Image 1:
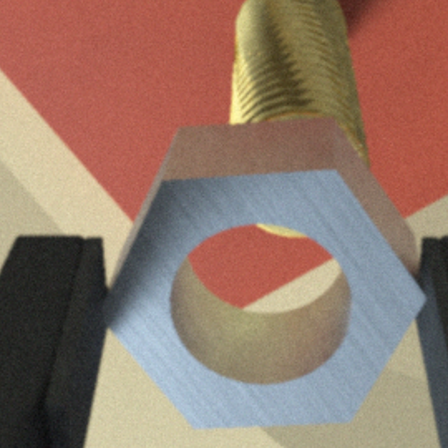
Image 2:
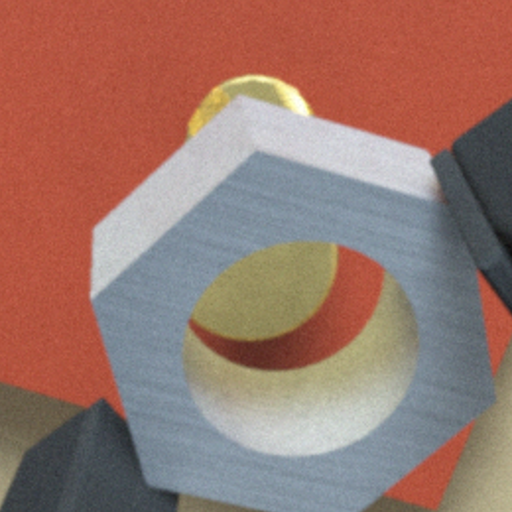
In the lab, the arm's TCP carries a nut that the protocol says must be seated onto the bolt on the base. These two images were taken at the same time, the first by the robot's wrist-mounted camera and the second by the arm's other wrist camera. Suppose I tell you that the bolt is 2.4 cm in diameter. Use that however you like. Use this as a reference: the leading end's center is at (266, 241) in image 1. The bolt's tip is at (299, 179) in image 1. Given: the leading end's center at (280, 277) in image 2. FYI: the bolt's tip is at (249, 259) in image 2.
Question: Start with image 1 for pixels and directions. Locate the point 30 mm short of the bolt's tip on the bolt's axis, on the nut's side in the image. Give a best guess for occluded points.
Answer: (305, 282)

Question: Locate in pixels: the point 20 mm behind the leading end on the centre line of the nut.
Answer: (260, 305)

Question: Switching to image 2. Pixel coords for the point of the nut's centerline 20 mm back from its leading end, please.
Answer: (301, 351)

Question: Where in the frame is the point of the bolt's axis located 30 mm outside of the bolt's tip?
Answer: (244, 344)

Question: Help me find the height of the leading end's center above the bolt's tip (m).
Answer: 0.018 m

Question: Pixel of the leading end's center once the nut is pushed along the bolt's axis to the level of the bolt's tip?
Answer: (279, 231)

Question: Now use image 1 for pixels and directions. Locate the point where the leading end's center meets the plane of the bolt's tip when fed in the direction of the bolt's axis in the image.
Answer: (266, 182)

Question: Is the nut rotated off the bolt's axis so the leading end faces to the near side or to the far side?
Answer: Far side

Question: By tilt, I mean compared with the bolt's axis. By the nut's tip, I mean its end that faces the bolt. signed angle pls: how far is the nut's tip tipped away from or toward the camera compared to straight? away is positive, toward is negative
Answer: +7°

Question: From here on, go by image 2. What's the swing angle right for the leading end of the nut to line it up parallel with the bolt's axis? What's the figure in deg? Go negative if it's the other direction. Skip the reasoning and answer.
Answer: 6

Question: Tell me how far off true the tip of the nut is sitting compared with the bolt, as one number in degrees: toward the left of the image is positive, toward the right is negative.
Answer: 6°

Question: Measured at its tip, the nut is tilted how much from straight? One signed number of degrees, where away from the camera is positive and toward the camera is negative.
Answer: -4°

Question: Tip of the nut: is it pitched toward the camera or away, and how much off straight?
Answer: Toward, 4°
